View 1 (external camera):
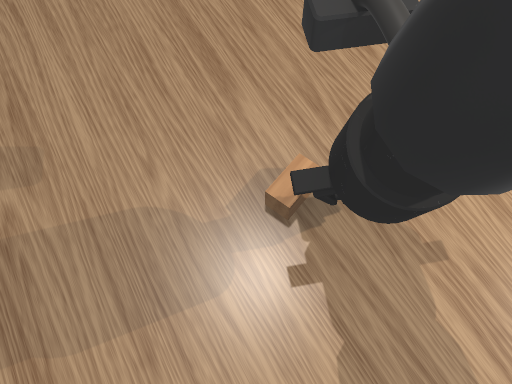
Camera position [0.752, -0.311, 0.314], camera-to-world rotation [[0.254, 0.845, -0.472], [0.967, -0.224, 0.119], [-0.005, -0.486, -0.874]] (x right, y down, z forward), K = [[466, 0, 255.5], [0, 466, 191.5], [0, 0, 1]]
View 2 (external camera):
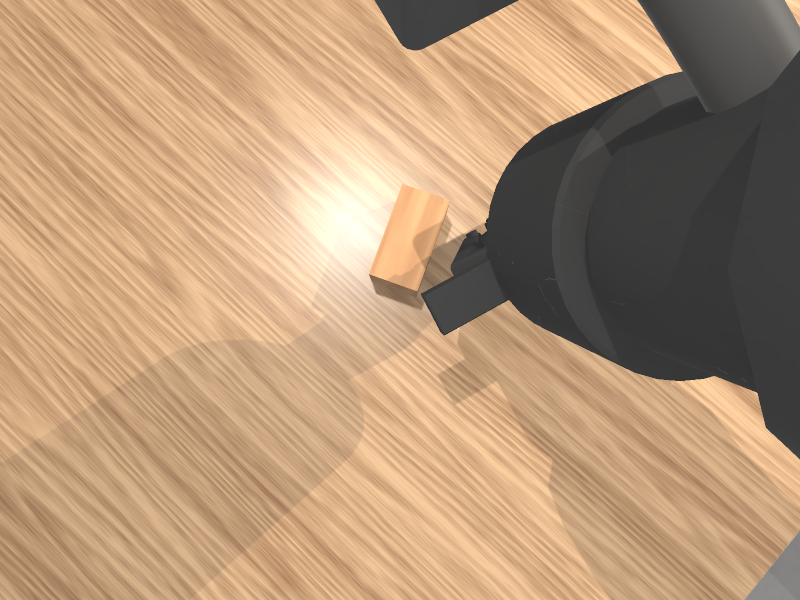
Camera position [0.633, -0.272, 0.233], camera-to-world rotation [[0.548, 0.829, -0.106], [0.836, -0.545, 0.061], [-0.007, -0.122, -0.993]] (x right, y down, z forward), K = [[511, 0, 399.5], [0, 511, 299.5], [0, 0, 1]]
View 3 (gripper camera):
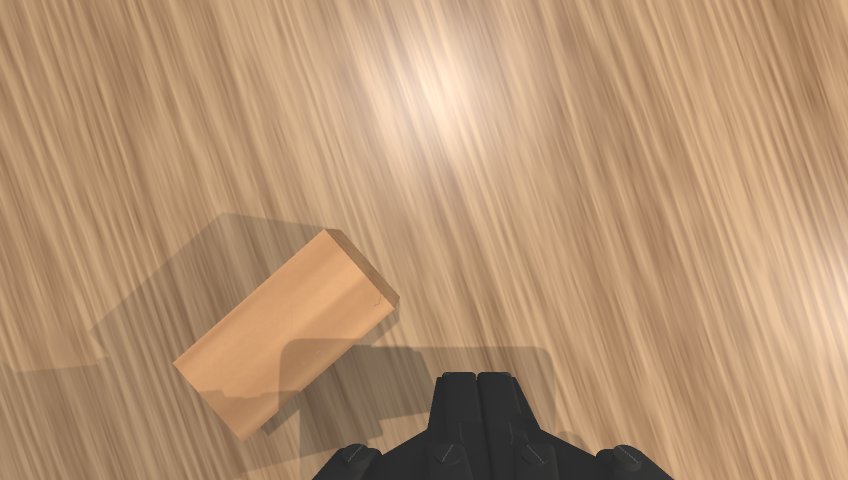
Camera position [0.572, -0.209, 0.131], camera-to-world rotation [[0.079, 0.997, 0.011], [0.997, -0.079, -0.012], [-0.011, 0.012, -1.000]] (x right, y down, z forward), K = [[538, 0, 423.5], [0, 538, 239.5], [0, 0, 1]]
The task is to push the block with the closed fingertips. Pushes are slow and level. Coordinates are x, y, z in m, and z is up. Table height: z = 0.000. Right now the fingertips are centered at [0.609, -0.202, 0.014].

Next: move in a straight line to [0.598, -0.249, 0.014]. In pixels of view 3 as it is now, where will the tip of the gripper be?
[255, 369]

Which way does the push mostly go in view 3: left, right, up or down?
left

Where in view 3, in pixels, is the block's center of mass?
[295, 327]

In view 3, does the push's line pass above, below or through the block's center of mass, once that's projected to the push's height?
Below it

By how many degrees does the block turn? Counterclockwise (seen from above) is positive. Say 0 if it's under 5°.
-38
